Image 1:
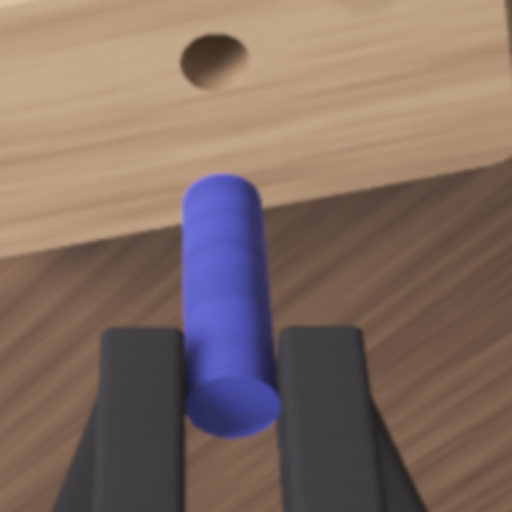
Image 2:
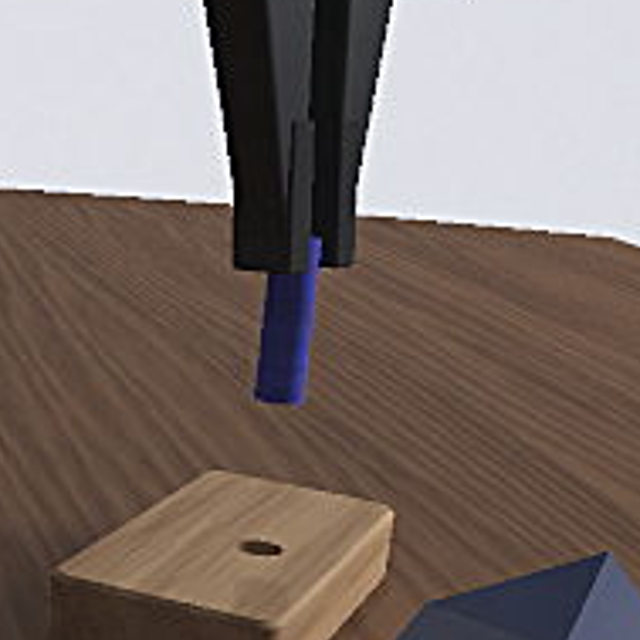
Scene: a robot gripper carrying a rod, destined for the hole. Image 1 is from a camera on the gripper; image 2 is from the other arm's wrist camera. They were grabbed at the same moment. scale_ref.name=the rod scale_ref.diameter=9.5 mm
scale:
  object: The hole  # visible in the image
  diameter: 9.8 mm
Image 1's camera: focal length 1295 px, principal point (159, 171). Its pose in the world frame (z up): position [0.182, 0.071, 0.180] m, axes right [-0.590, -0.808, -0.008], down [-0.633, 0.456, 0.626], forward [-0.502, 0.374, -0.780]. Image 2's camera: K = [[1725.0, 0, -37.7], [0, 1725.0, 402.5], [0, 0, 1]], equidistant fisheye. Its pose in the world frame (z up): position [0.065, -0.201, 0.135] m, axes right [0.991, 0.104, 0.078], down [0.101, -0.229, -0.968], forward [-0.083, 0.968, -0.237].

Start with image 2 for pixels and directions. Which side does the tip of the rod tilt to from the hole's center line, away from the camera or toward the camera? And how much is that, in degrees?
0°
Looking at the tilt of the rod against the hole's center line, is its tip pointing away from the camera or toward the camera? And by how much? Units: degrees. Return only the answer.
0°
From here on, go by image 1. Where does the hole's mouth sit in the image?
(215, 62)
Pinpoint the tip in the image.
(222, 204)
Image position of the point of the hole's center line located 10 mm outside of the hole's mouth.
(217, 104)
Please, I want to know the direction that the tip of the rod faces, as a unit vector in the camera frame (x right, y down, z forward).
[0.01, -0.63, 0.78]
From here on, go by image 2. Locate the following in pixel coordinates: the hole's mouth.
(259, 548)
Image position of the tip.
(278, 399)
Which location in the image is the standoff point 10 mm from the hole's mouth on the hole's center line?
(265, 499)
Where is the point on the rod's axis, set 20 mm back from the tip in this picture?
(289, 297)
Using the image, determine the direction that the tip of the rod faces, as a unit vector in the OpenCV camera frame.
[-0.08, 0.97, 0.24]
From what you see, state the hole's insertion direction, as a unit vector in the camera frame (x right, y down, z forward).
[-0.08, 0.97, 0.24]
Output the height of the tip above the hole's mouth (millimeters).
30 mm
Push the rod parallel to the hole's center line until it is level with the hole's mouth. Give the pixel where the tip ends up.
(258, 548)
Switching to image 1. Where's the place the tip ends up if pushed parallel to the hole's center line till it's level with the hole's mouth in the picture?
(215, 62)
